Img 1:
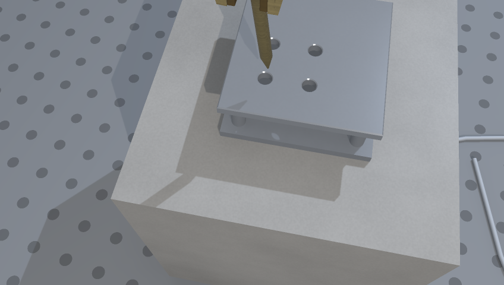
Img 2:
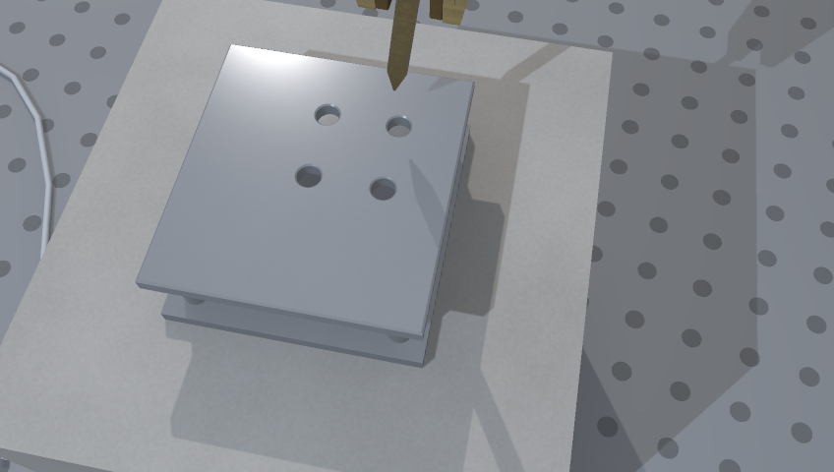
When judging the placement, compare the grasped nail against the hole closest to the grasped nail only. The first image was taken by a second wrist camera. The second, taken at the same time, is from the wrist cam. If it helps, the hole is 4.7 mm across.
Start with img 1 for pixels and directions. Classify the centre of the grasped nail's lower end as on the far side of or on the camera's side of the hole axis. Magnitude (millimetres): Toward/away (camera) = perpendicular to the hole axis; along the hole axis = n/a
Camera's side, 2.3 mm
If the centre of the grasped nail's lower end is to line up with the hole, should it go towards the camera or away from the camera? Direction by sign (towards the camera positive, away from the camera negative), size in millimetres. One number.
-2.3
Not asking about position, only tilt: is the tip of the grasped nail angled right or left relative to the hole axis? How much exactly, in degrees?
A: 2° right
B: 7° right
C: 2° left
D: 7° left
B
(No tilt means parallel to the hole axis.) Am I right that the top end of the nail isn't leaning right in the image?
Yes
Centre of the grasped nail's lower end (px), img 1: (268, 68)
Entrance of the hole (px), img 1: (264, 78)
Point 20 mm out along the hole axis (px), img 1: (266, 36)
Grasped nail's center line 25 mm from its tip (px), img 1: (259, 7)
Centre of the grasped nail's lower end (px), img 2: (394, 89)
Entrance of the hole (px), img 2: (399, 126)
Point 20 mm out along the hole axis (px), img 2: (396, 58)
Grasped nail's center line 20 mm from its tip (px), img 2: (405, 16)
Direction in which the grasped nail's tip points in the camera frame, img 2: [-0.12, 0.43, 0.89]
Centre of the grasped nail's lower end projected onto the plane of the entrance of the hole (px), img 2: (395, 116)
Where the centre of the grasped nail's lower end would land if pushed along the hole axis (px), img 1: (267, 83)
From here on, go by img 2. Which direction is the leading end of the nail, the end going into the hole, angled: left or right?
left
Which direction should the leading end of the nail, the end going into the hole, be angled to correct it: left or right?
right
